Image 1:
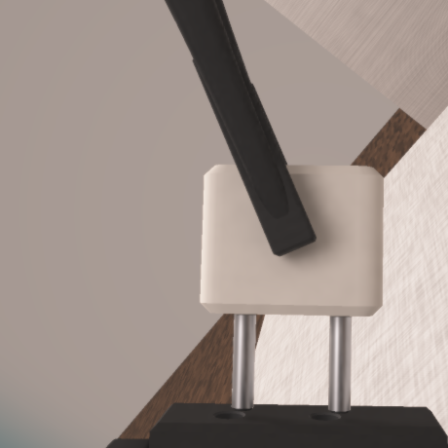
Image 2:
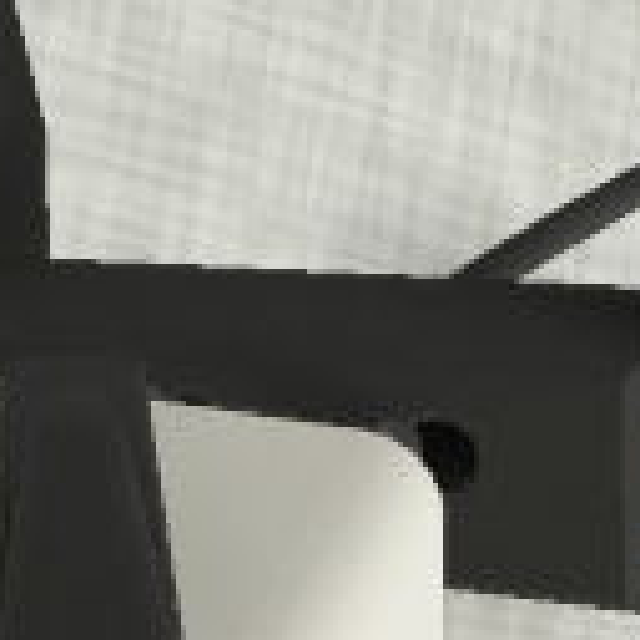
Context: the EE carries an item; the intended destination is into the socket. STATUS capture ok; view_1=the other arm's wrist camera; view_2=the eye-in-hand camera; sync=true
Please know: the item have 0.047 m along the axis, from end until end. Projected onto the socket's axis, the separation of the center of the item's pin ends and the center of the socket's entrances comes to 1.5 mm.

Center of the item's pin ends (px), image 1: (290, 410)
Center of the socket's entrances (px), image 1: (277, 415)
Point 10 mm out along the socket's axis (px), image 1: (277, 364)
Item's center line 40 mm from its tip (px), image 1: (295, 207)
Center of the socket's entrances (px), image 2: (308, 445)
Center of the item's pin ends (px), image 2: (265, 423)
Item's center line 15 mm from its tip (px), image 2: (198, 511)
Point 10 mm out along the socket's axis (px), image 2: (267, 494)
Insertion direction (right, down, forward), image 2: [0.44, -0.15, 0.89]
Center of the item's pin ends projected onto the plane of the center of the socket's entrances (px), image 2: (271, 417)
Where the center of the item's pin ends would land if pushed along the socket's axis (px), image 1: (290, 418)

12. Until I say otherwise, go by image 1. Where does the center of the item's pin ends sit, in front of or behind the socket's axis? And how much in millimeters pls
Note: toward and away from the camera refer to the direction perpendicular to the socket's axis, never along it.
In front, 2.0 mm

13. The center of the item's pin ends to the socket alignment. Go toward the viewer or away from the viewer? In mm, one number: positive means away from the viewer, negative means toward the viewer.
+2.0

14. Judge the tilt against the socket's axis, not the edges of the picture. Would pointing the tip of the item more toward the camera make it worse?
Yes

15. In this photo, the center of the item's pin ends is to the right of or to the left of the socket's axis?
Right

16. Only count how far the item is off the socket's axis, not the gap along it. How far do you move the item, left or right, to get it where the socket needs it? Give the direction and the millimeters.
2.7 mm left

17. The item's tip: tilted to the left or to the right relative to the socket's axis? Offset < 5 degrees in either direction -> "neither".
neither

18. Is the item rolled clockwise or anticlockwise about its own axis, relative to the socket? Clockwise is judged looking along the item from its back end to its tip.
Clockwise

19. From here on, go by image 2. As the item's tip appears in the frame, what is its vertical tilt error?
Tip tilted up

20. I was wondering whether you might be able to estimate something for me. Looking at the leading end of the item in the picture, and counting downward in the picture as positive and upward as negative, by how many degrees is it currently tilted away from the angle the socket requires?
-4°
